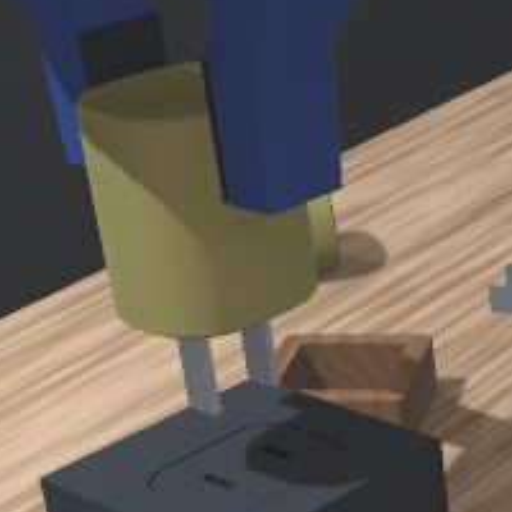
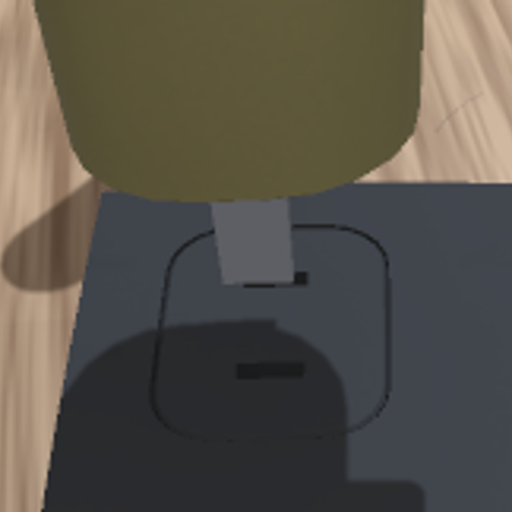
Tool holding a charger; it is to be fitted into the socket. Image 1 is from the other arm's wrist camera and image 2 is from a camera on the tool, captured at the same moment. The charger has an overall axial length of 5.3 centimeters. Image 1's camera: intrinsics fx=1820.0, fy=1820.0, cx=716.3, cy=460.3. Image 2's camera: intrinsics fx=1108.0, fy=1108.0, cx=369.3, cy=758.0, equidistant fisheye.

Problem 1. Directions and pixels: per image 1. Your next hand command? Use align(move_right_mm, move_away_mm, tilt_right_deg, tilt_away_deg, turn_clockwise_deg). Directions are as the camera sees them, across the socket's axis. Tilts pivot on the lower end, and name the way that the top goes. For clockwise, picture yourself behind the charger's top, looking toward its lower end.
align(0.1, 0.0, 0, 0, 0)
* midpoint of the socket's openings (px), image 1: (247, 466)
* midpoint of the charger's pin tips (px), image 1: (235, 397)
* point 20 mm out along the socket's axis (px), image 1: (229, 360)
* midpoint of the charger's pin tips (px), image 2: (262, 232)
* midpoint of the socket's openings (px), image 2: (272, 323)
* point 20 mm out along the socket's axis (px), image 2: (256, 180)
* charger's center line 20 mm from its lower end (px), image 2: (245, 62)
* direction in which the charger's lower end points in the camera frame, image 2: [0.00, 0.32, 0.95]
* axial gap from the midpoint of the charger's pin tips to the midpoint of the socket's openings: 13.2 mm
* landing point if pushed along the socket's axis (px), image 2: (273, 322)
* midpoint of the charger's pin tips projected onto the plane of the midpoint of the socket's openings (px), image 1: (247, 466)
